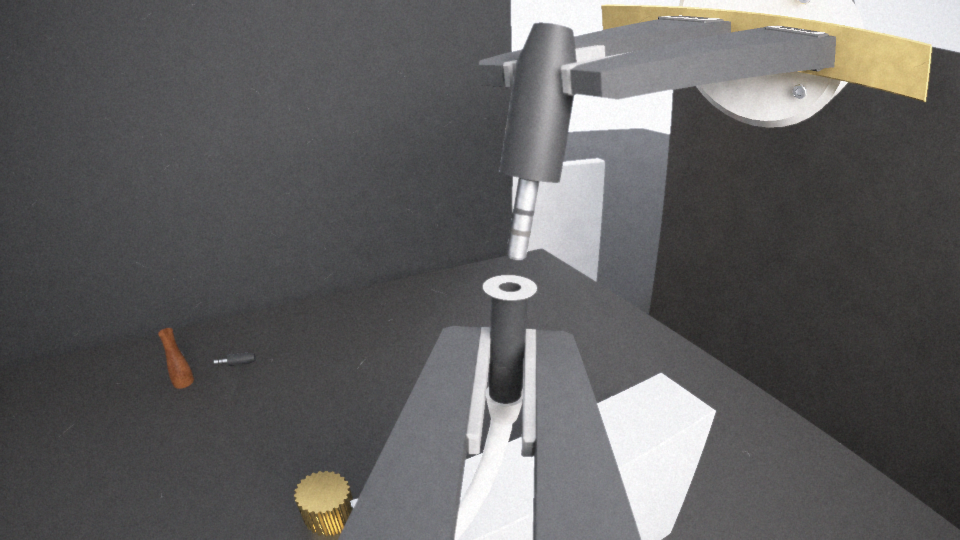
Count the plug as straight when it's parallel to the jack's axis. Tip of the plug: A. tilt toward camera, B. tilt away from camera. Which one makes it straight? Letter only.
B
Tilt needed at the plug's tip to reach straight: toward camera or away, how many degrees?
Away, 8°
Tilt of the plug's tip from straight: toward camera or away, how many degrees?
Toward, 8°
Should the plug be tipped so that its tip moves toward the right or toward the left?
Its tip should move toward the right.
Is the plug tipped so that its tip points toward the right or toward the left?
Its tip points toward the left.
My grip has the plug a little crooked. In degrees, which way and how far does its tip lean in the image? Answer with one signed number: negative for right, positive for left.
7°
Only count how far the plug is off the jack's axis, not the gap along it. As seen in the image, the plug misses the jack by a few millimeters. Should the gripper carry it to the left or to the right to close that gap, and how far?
To the left, 1 mm
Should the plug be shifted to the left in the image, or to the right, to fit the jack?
It should be shifted to the left.
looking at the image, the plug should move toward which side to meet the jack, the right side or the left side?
the left side
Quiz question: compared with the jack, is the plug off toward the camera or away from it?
Toward it
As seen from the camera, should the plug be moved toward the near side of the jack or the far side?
far
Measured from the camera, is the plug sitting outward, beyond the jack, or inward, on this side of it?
Inward
